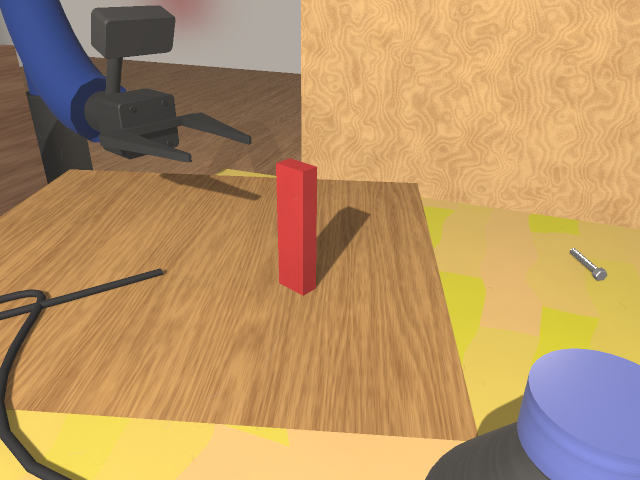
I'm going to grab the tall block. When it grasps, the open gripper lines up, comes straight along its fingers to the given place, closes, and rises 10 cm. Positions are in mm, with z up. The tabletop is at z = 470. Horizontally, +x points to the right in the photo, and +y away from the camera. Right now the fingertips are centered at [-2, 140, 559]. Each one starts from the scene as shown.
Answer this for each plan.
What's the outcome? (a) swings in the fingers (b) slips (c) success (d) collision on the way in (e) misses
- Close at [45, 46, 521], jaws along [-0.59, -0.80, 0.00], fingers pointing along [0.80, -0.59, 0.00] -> d
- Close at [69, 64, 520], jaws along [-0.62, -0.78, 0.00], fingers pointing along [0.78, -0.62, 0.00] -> c
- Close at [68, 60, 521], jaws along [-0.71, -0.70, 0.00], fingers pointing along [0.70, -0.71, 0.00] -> c
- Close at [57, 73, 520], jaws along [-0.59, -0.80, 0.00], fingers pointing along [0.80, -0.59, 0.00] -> c
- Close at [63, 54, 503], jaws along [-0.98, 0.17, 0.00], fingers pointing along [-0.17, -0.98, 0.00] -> c
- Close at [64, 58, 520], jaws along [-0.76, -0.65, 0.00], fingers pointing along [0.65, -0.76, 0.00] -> c
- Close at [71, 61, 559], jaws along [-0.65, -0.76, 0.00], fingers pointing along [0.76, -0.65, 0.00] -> c
